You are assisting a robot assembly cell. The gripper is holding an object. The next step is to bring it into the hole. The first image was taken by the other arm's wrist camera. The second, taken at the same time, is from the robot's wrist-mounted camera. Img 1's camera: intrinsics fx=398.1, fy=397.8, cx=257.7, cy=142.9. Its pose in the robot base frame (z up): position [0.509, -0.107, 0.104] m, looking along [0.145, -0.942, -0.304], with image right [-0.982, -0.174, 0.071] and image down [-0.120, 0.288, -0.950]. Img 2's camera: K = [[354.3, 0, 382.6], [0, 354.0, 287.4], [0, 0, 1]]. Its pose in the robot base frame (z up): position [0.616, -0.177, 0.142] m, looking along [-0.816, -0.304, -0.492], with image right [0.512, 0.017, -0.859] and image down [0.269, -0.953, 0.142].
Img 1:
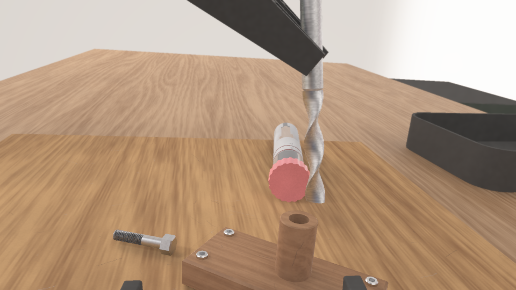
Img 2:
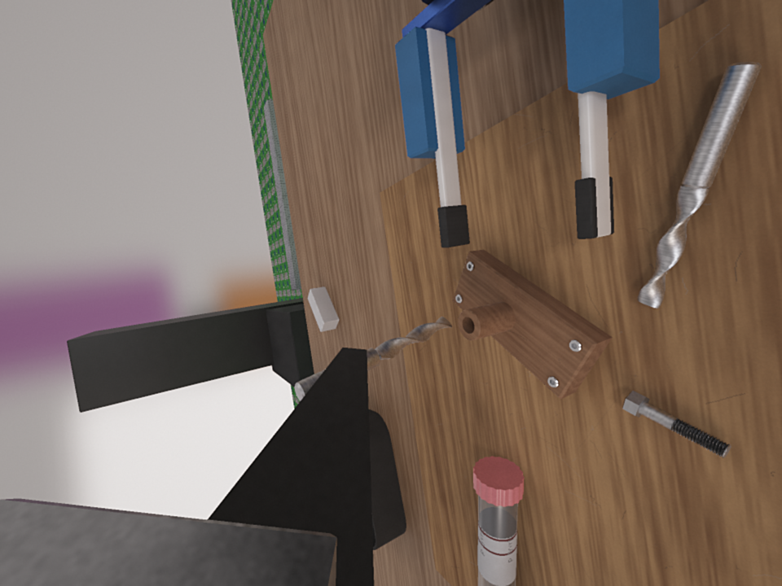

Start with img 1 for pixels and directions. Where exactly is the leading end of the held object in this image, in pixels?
[315, 201]
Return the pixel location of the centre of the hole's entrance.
[298, 218]
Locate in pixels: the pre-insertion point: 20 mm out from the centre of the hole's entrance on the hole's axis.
[304, 168]
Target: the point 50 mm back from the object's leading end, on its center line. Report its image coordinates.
[312, 57]
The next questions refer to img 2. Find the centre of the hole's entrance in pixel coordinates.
[468, 325]
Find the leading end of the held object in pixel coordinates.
[446, 322]
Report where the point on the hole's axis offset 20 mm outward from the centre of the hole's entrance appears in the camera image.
[432, 334]
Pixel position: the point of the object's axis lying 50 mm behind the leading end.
[352, 367]
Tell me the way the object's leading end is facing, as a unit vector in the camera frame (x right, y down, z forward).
[0.78, -0.27, 0.57]
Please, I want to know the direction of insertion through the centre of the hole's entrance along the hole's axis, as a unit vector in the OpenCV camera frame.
[0.86, -0.14, 0.49]
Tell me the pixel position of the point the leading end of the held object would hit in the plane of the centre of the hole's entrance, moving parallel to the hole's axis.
[460, 318]
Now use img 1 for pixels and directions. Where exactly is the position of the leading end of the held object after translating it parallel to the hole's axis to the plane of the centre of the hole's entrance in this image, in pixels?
[312, 222]
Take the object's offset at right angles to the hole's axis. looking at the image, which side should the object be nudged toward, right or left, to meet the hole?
left
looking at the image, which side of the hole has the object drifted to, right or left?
right
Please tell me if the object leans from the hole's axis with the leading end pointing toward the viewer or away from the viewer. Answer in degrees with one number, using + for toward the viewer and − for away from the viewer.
6
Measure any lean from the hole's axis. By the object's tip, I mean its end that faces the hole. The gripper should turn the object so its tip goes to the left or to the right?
So the tip goes to the left.
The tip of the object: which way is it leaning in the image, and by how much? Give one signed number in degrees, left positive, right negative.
-8°
